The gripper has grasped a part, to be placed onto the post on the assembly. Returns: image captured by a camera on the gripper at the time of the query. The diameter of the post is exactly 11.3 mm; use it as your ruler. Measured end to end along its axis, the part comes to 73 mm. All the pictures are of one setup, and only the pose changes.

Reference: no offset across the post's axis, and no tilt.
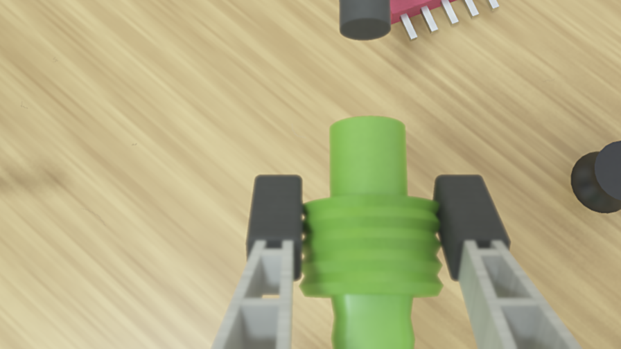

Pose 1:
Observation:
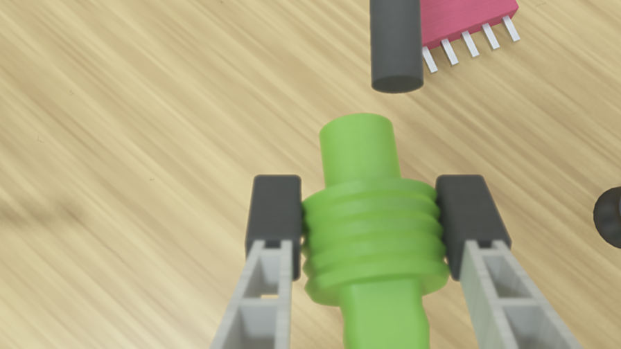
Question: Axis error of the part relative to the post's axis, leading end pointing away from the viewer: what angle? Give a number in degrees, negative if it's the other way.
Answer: 10
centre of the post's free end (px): (397, 84)

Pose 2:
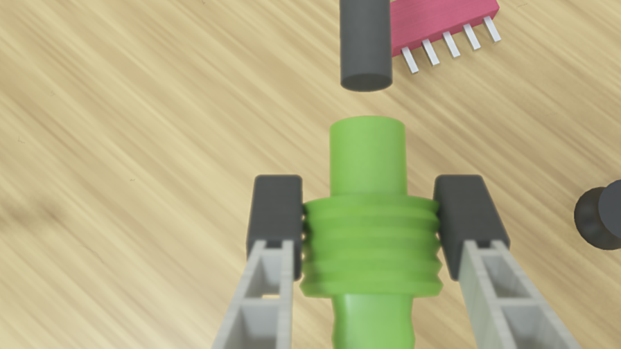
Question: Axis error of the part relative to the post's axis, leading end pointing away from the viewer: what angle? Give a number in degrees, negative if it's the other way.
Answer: 0
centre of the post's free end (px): (366, 83)

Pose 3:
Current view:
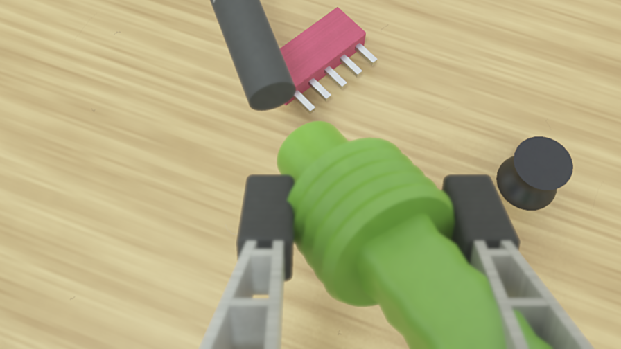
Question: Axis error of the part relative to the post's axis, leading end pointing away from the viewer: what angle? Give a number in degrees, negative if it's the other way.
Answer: 23
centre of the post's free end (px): (272, 96)

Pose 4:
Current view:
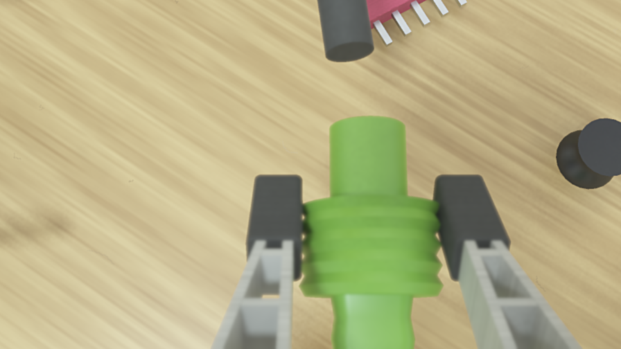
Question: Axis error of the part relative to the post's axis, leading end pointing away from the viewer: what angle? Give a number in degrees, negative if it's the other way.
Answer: 1
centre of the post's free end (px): (349, 52)

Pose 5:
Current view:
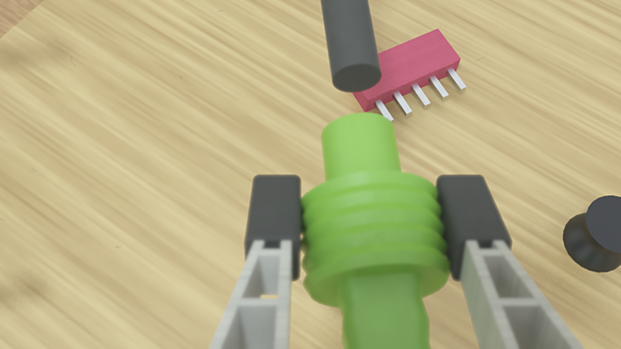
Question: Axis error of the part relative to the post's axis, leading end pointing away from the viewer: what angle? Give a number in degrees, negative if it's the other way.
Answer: 2
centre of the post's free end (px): (356, 78)

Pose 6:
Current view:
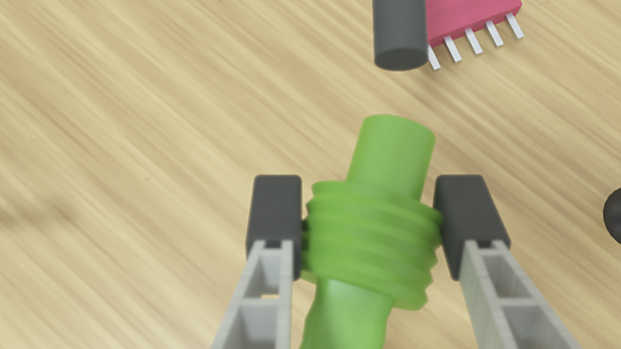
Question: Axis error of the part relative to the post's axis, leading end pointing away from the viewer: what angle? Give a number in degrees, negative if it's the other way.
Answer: 3
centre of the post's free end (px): (401, 60)

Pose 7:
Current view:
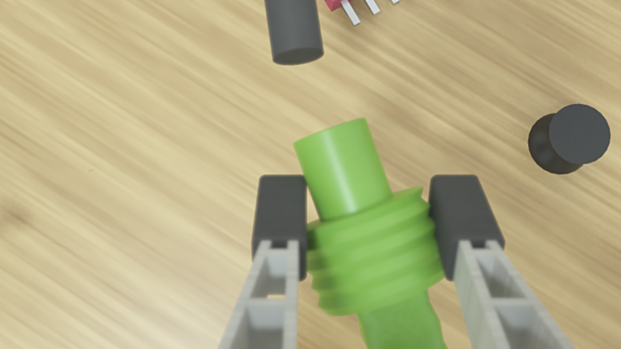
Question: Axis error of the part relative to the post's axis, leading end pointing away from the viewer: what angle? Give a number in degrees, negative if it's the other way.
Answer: -8
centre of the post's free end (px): (298, 56)
